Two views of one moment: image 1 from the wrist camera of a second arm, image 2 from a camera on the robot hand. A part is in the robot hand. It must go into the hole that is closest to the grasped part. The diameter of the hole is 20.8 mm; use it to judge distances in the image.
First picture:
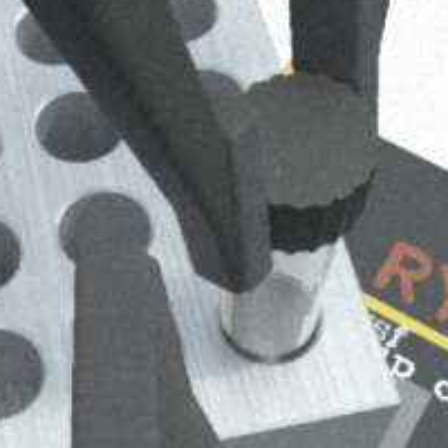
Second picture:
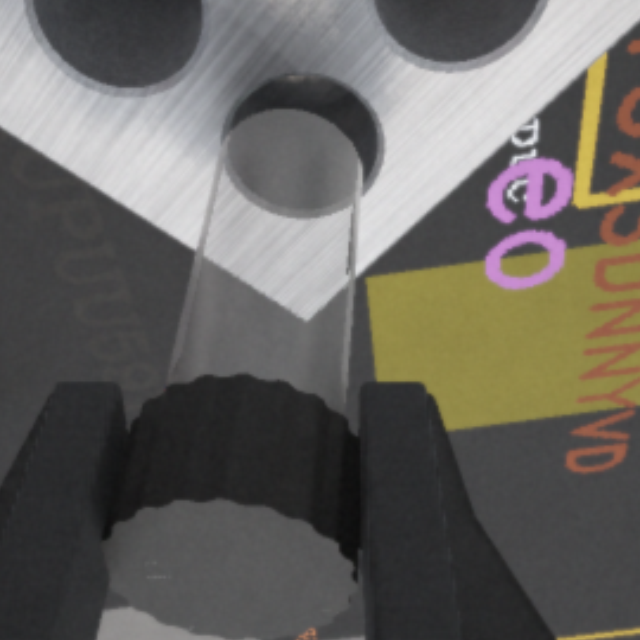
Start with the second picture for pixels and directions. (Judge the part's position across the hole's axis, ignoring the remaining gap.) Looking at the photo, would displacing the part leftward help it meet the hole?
No
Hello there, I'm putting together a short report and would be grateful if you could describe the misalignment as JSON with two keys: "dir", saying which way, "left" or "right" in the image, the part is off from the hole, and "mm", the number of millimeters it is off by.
{"dir": "left", "mm": 1.6}
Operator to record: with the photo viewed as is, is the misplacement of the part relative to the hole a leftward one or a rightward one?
Leftward
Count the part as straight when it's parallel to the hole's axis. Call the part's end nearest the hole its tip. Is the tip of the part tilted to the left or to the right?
The tip is tilted to the right.
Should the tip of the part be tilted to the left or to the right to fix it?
The tip should be tilted to the left.
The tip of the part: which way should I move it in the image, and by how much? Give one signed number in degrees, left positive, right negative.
4°
